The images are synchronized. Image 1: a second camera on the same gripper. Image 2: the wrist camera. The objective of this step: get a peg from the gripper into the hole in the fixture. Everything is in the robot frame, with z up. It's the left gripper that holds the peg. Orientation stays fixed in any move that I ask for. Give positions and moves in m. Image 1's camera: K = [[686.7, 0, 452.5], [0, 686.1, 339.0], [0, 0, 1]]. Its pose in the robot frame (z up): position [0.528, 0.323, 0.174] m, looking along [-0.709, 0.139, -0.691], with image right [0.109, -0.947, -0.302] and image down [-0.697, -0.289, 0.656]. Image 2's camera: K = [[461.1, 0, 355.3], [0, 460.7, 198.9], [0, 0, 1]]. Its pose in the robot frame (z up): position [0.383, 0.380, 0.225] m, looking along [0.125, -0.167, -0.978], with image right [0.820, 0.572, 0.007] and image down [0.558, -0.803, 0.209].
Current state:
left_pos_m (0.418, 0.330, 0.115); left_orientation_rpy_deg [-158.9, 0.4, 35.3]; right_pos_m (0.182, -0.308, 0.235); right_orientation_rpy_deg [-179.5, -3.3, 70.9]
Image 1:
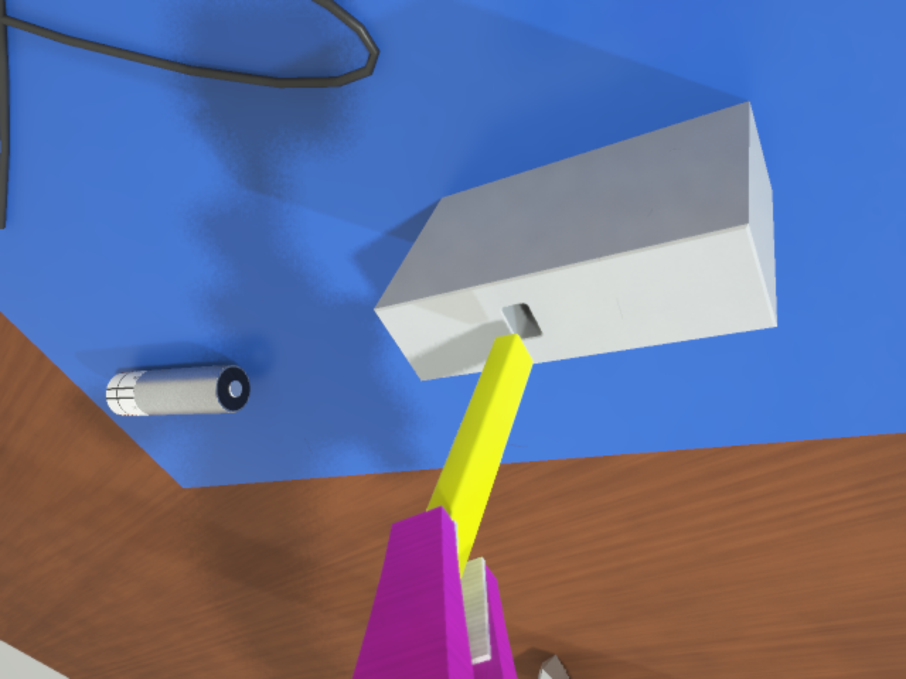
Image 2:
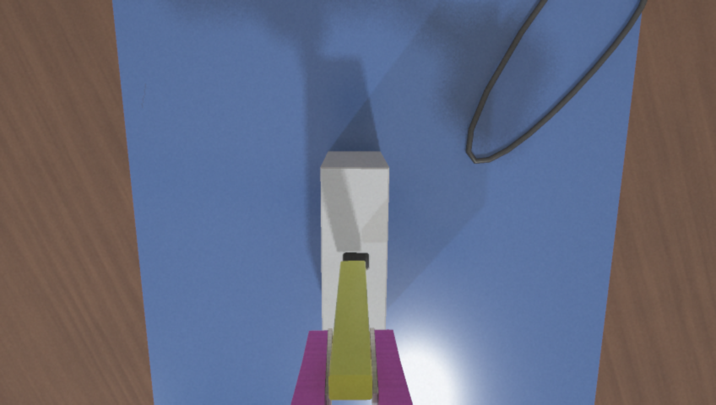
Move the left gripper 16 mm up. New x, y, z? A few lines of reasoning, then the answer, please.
Now at (0.418, 0.330, 0.115)
Move by (0.000, 0.000, 0.016)
x: 0.418 + 0.000 = 0.418
y: 0.330 + 0.000 = 0.330
z: 0.115 + 0.016 = 0.131
Answer: (0.418, 0.330, 0.131)
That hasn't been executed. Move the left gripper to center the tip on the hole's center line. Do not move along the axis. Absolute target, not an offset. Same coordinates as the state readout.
(0.419, 0.331, 0.115)
